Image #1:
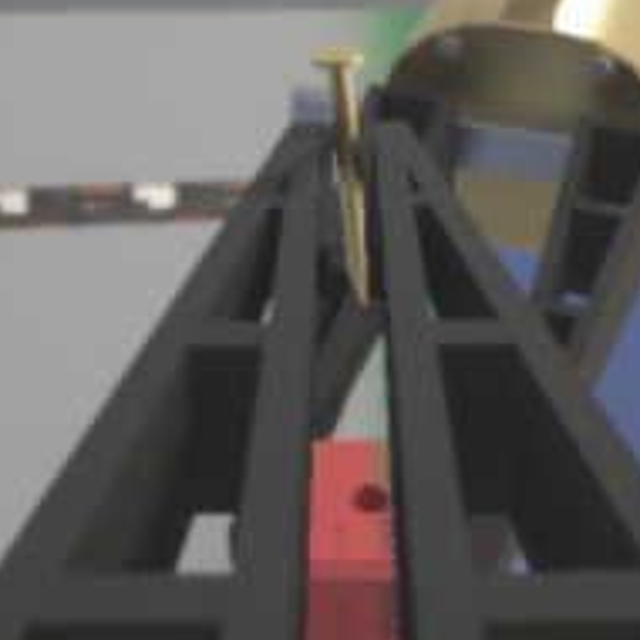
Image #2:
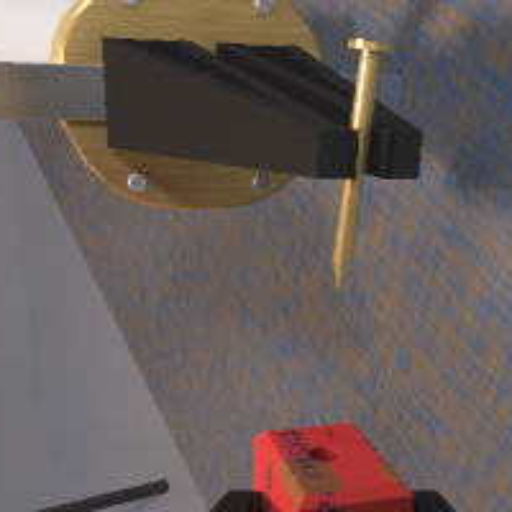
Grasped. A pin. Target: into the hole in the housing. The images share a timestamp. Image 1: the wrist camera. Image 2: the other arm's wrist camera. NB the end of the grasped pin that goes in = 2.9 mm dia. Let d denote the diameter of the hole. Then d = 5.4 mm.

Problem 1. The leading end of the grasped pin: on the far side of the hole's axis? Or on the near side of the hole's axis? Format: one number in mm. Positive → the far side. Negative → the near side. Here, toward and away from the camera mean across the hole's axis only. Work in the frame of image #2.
-1.5

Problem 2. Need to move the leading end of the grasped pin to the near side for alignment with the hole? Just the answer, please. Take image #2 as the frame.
no

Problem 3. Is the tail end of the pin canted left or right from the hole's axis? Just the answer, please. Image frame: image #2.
right

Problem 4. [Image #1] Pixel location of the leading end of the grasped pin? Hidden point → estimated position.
(363, 302)

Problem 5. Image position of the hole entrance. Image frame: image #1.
(369, 498)

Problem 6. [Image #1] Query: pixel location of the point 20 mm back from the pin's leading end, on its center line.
(348, 159)

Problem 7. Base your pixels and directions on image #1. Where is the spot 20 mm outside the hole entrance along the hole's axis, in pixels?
(368, 366)

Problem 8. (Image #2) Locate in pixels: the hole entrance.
(323, 454)

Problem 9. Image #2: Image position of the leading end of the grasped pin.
(338, 288)

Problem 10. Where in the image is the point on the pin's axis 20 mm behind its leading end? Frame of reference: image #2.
(357, 150)

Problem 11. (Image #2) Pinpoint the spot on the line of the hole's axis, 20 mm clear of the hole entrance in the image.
(328, 338)

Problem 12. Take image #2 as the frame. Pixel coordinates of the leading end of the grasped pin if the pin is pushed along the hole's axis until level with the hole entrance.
(330, 458)

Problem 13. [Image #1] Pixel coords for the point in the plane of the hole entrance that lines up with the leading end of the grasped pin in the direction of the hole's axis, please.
(364, 489)

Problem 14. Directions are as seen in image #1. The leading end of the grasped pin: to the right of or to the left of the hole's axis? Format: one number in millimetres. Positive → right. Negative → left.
-0.7

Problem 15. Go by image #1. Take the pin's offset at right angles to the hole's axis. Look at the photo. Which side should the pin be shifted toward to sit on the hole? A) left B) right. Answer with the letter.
B
